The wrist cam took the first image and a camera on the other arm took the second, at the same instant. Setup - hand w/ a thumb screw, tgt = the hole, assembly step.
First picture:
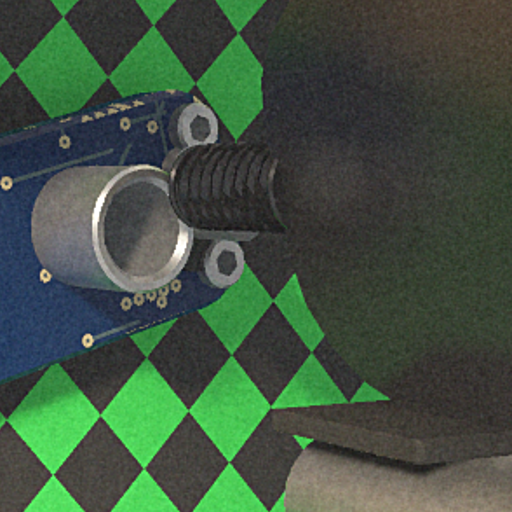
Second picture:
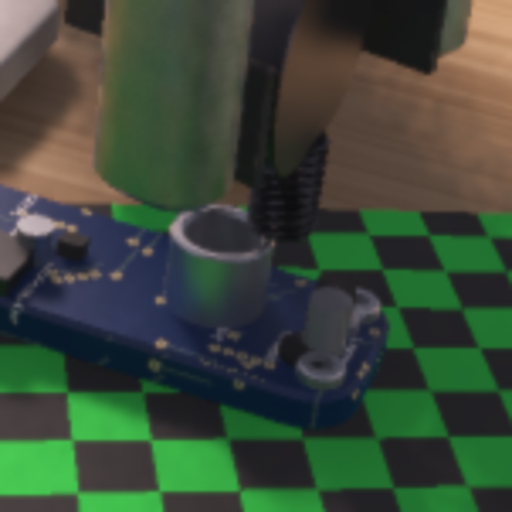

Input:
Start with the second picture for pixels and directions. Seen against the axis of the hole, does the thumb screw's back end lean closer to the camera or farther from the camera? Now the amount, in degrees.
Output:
Farther, 1 deg

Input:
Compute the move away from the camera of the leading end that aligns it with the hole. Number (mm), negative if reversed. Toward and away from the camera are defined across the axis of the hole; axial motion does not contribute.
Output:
-1.1

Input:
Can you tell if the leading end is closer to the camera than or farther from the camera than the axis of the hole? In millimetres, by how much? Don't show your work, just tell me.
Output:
Farther, 1.1 mm

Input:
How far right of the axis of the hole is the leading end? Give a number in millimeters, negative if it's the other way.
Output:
7.7

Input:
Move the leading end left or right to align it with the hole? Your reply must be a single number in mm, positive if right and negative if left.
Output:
-7.7

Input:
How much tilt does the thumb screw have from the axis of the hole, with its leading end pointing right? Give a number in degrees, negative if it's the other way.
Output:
0
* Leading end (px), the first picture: (199, 186)
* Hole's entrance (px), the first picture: (146, 229)
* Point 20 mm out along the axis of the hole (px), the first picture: (292, 236)
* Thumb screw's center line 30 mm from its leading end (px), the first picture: (448, 185)
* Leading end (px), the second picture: (280, 225)
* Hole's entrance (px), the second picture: (223, 231)
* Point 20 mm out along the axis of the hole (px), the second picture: (241, 104)
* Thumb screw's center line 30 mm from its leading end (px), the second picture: (310, 31)
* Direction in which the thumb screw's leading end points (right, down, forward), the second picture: [-0.15, 0.90, 0.41]
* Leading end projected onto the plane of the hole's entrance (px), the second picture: (279, 235)
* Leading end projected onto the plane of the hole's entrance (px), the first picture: (189, 186)
